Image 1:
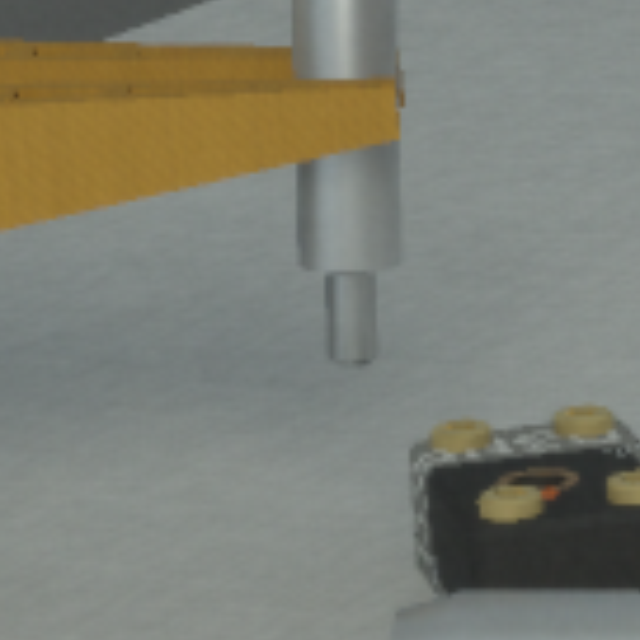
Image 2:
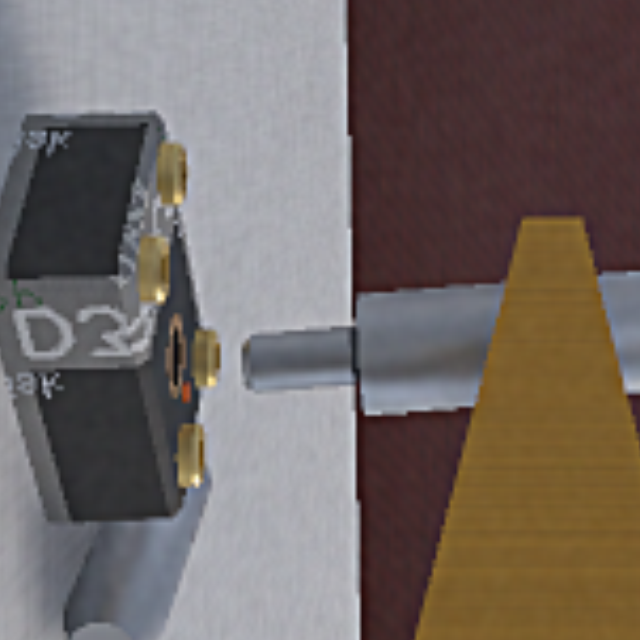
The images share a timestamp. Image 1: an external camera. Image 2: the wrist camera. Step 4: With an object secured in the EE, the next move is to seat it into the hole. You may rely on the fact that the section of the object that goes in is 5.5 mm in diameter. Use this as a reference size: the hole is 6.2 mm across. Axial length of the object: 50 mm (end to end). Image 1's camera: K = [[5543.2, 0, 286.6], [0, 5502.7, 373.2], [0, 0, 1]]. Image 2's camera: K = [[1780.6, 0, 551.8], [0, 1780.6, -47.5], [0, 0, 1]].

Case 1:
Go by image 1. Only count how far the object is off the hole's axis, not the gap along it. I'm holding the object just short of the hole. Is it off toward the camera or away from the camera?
It's off away from the camera.

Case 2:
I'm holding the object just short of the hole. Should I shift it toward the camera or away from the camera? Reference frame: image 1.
I should shift it toward the camera.

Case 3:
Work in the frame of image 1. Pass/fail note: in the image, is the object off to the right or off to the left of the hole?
Off to the left

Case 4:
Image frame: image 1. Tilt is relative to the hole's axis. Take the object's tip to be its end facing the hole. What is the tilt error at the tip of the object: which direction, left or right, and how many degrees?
Left, 3°

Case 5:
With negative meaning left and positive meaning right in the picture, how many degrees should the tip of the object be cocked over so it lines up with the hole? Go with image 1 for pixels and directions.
3°
